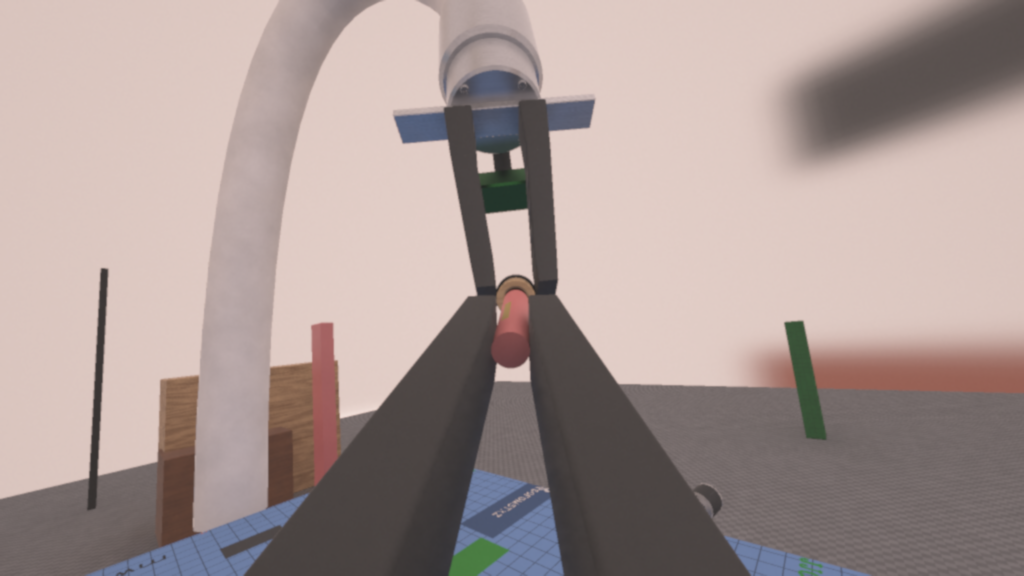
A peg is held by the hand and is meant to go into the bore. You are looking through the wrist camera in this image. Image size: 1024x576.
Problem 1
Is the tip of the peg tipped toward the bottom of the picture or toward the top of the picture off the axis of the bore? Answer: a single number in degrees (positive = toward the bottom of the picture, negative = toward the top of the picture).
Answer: -7
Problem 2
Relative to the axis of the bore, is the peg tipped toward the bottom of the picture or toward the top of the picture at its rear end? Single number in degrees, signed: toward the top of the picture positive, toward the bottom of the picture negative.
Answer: -7
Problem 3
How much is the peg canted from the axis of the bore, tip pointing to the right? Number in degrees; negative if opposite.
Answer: 1
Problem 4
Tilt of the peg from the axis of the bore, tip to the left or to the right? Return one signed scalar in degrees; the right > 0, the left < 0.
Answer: 1
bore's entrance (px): (515, 299)
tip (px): (515, 301)
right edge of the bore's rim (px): (527, 299)
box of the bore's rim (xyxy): [504, 287, 527, 311]
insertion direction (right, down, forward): [0.01, -0.07, 1.00]
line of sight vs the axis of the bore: 6°
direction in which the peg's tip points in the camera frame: [0.04, -0.19, 0.98]
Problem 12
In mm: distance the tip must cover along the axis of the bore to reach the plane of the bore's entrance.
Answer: Can't tell exactly when looking along the axis: roughly 0 to 16 mm. A side view would settle it.
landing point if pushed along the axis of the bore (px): (516, 299)
